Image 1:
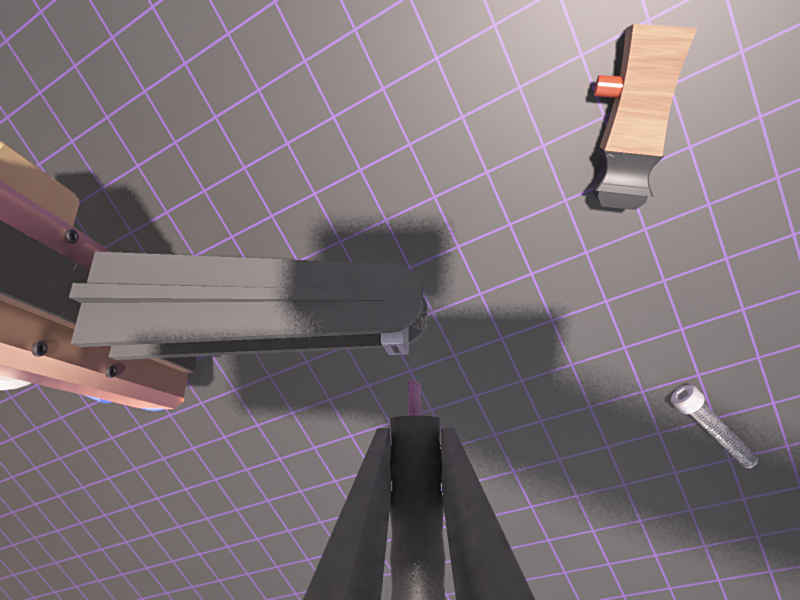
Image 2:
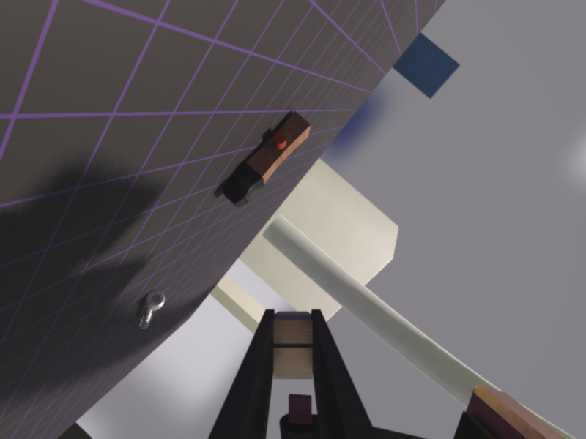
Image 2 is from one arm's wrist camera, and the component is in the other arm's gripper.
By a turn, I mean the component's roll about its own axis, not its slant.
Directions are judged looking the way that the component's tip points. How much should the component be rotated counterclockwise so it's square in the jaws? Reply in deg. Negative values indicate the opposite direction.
-14.7
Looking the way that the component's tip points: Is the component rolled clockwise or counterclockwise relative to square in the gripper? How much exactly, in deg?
counterclockwise, 14.7 degrees
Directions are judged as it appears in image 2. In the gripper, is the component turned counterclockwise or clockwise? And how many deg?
clockwise, 14.7 degrees
